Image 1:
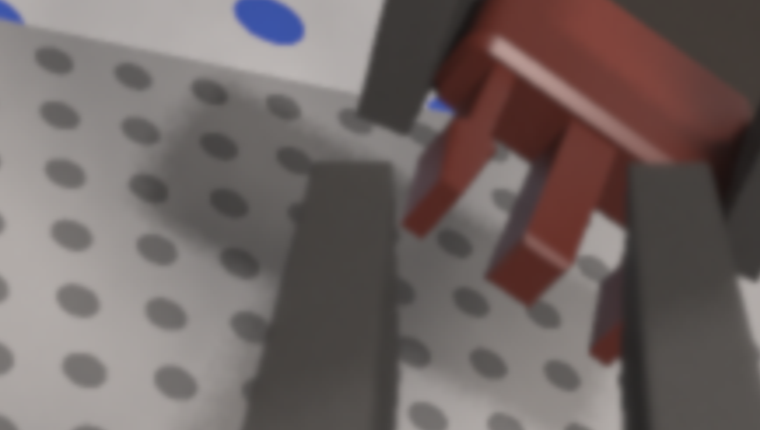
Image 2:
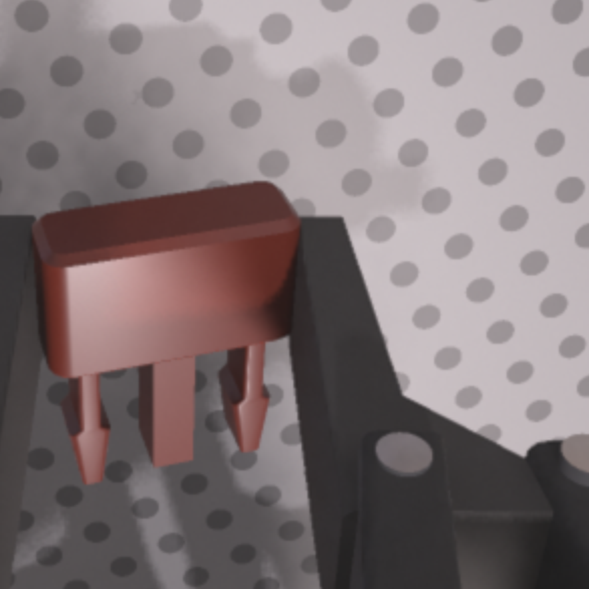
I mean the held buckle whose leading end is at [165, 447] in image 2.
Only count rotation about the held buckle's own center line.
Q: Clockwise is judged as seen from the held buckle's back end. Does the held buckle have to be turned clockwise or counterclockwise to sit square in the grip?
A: clockwise
